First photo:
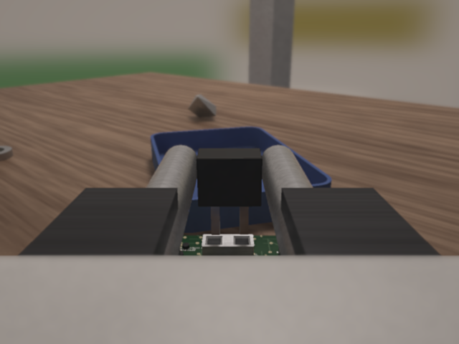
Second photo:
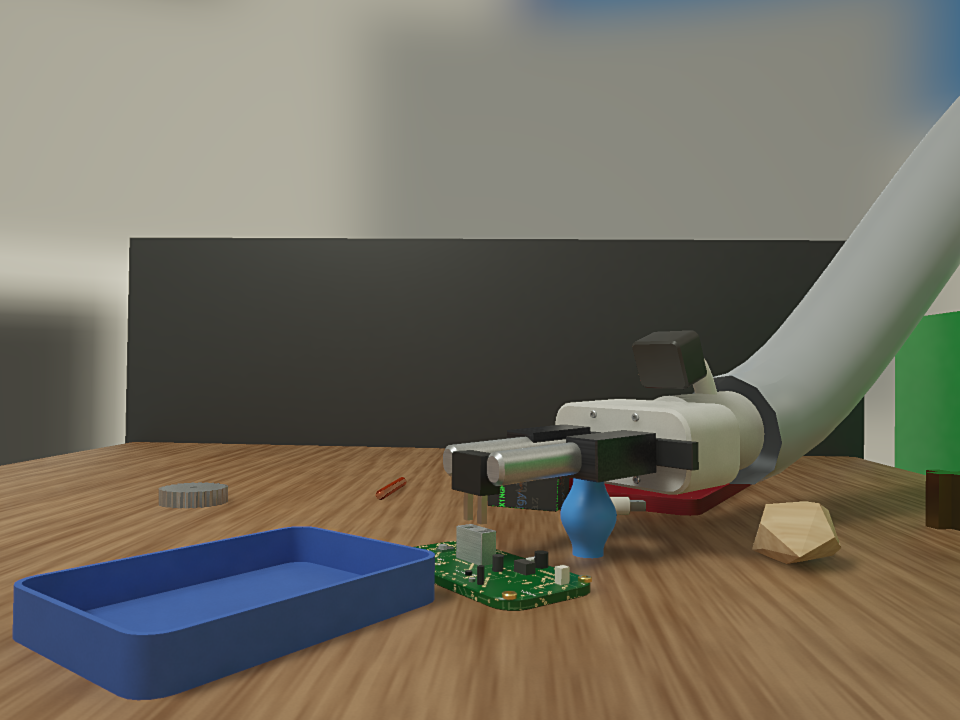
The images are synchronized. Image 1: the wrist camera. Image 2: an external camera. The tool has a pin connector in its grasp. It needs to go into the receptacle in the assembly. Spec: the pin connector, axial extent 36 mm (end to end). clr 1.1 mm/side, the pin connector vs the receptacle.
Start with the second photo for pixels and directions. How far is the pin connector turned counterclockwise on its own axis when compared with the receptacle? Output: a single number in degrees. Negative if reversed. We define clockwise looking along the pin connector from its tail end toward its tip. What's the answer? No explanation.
0
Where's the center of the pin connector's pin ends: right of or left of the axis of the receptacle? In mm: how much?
1 mm left
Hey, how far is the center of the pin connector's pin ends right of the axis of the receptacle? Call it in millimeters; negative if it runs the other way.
-1
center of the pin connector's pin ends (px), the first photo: (229, 232)
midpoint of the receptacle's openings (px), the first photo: (227, 240)
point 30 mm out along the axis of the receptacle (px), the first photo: (227, 175)
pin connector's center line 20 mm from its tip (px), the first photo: (229, 189)
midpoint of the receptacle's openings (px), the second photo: (476, 528)
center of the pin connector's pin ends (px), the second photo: (474, 521)
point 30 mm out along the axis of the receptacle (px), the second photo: (477, 470)
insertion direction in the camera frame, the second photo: [-0.01, 1.00, -0.01]
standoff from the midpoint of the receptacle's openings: 4 mm
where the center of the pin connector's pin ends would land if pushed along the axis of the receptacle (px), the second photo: (474, 528)
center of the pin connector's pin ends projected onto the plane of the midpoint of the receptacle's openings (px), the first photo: (229, 239)
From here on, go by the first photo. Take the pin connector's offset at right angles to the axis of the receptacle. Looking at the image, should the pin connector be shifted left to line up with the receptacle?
Yes
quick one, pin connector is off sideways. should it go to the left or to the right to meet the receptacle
to the left
